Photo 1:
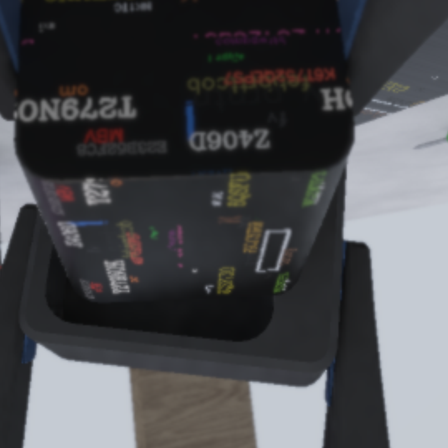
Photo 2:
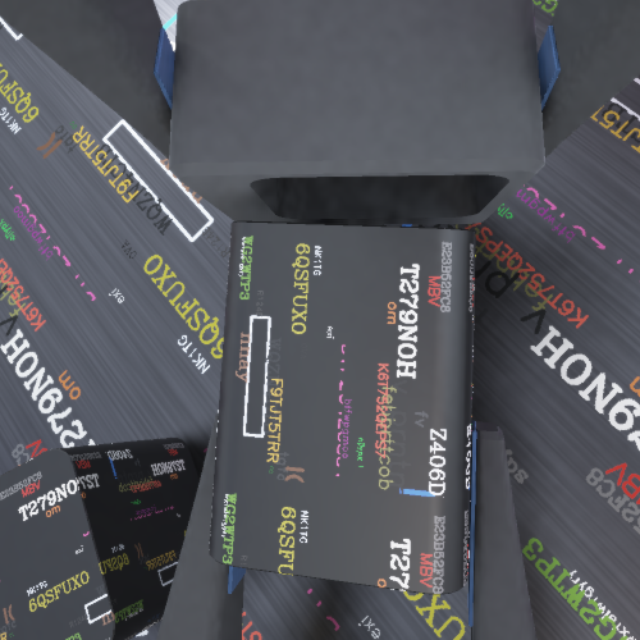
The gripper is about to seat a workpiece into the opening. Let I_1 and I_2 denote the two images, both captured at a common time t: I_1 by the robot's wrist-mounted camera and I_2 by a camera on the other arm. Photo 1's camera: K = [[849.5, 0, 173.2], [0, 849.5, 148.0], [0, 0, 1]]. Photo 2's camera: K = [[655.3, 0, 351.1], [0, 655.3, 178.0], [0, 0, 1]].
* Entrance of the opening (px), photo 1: [167, 220]
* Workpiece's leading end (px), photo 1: [181, 190]
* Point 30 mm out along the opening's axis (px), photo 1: [155, 179]
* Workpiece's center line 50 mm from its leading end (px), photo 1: [180, 82]
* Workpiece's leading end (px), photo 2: [364, 231]
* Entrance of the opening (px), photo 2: [377, 200]
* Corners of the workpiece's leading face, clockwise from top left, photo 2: [220, 219], [474, 228], [475, 240], [290, 233]
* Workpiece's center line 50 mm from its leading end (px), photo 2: [355, 449]
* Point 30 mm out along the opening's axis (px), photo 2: [380, 333]
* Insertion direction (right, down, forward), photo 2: [-0.01, -0.98, 0.21]
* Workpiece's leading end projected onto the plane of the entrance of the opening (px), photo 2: [364, 205]
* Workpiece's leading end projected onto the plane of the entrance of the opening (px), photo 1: [183, 198]
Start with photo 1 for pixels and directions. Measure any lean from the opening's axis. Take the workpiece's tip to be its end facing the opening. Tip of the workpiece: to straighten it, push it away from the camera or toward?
Away
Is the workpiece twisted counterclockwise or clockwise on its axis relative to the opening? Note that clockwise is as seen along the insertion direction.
Counterclockwise
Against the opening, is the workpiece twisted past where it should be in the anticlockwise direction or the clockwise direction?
anticlockwise
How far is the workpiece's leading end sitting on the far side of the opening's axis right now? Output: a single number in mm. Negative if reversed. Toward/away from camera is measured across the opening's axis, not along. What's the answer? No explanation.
4.2
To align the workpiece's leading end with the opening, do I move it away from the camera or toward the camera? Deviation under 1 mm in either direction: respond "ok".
Toward
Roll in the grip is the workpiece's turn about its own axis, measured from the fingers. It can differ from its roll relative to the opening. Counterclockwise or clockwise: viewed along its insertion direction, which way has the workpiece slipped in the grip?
It has slipped counterclockwise in the grip.
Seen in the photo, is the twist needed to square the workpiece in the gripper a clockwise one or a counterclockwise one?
It's a clockwise twist.
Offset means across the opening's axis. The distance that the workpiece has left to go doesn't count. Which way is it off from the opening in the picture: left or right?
Right
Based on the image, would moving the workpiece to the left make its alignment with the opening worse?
No
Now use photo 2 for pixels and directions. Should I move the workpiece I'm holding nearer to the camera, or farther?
I should move it nearer.
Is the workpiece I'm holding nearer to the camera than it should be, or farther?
It's farther than it should be.
